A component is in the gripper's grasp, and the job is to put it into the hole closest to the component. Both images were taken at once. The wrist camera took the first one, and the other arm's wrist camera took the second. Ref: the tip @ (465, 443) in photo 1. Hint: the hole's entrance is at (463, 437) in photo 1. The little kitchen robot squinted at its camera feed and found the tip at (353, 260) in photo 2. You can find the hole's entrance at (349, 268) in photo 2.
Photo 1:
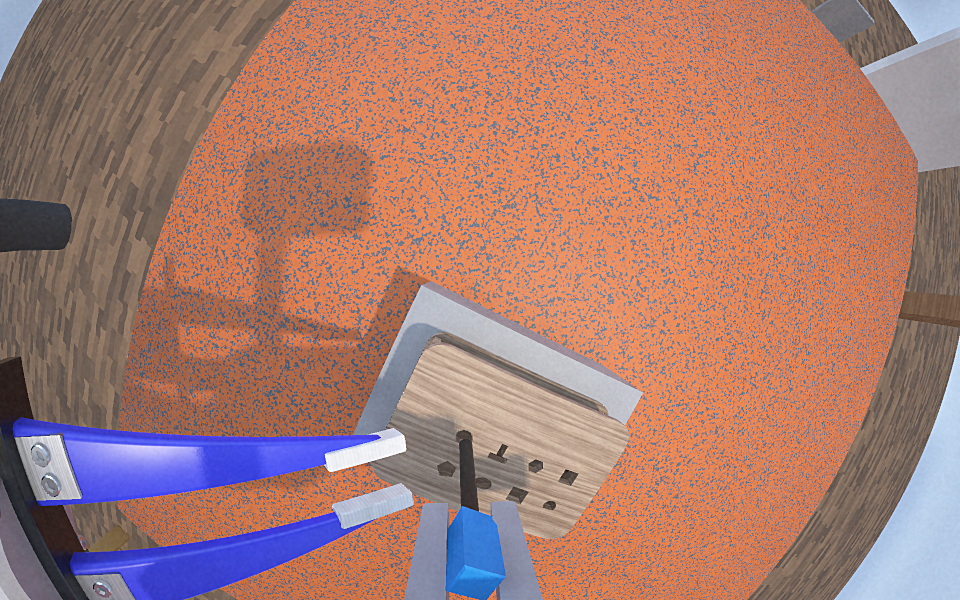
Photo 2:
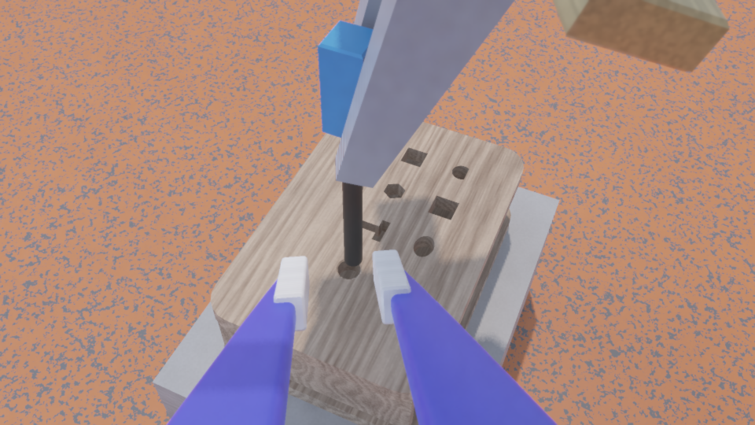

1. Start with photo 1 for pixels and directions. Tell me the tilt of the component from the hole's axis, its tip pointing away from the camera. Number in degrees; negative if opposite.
0.0
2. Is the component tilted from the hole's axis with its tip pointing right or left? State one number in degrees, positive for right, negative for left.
-0.4
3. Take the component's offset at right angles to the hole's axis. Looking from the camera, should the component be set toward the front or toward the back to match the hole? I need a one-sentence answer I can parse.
It should be set toward the front.
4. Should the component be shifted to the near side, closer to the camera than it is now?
Yes
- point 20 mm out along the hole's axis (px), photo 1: (464, 463)
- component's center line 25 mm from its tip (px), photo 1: (467, 477)
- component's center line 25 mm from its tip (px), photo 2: (352, 199)
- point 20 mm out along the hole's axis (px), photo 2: (348, 222)
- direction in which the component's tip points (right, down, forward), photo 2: [-0.02, 0.66, 0.76]
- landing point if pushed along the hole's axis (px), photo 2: (353, 266)
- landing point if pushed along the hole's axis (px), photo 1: (465, 440)
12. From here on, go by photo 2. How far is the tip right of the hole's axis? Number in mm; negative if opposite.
1.2
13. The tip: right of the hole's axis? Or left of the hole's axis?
right
